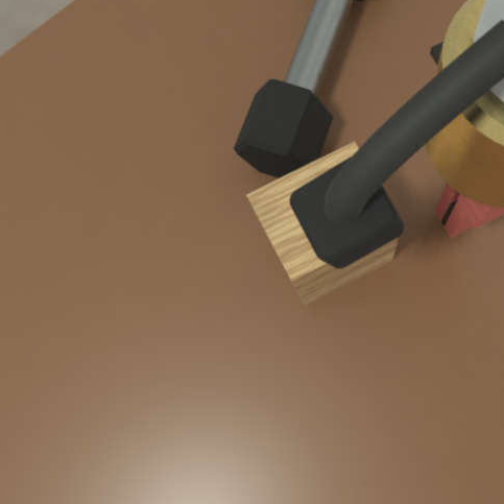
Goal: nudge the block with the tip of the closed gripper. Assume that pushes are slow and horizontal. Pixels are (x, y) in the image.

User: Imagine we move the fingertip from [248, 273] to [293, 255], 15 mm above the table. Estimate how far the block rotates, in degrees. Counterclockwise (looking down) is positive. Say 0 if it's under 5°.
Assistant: 0
